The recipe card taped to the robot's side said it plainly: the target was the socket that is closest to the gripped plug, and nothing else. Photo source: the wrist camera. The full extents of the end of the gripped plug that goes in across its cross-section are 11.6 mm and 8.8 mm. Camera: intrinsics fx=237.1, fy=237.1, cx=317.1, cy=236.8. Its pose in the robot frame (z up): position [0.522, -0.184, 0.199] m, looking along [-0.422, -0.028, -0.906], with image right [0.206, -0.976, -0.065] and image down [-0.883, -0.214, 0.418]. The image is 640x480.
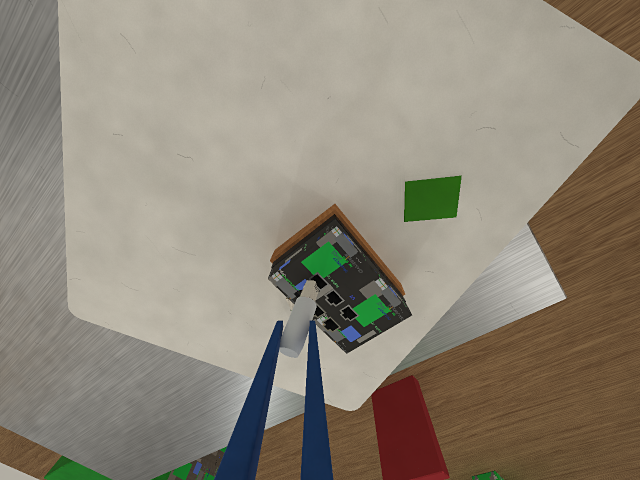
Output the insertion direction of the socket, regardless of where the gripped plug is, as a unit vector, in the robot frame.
[-0.06, 0.04, -1.00]

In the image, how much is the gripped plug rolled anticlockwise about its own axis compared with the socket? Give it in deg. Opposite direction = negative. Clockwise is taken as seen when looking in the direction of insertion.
-29

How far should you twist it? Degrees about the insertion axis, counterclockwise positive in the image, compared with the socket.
+29

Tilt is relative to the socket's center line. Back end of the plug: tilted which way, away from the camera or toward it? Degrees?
Away from the camera, 21°

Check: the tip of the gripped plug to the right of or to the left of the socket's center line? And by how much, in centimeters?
0.4 cm left

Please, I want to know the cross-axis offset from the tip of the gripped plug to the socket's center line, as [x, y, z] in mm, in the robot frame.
[1.1, -4.2, -0.2]

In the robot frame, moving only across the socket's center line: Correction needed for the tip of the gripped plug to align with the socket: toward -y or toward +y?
-y

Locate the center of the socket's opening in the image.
[318, 281]

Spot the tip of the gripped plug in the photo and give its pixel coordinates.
[313, 285]

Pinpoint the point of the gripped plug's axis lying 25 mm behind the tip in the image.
[302, 315]

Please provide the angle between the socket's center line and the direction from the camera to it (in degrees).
33

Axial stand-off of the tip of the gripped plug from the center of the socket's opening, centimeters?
0.5 cm

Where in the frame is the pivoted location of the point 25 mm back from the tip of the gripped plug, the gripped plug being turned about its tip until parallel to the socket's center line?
[311, 307]
